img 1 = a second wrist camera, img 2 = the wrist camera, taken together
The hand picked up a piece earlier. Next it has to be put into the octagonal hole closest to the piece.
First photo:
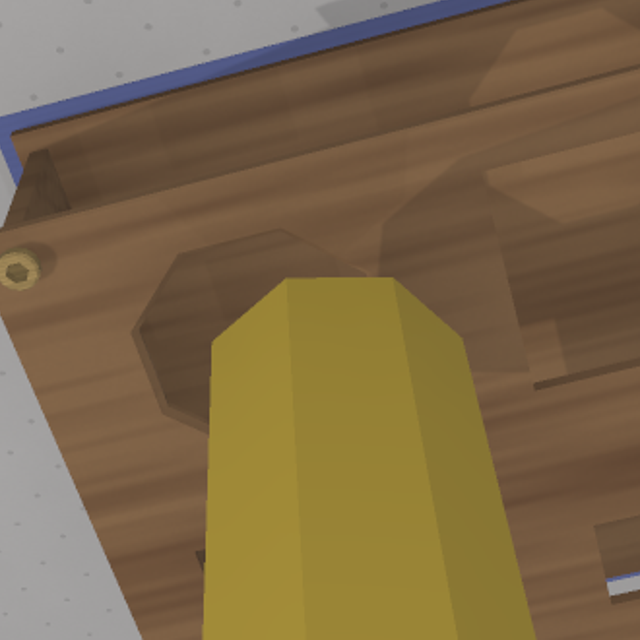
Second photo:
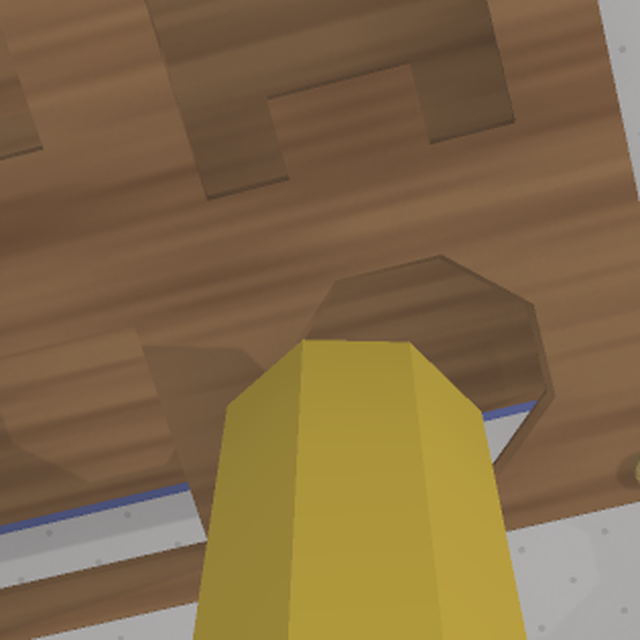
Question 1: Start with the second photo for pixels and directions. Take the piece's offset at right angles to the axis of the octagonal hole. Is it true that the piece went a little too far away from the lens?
Yes

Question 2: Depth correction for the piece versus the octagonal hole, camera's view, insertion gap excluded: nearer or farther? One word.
nearer

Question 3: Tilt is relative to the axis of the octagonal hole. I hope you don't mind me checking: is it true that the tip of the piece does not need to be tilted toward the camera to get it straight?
No

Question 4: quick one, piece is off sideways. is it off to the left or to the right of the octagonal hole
to the left

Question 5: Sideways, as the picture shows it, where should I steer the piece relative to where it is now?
Further right
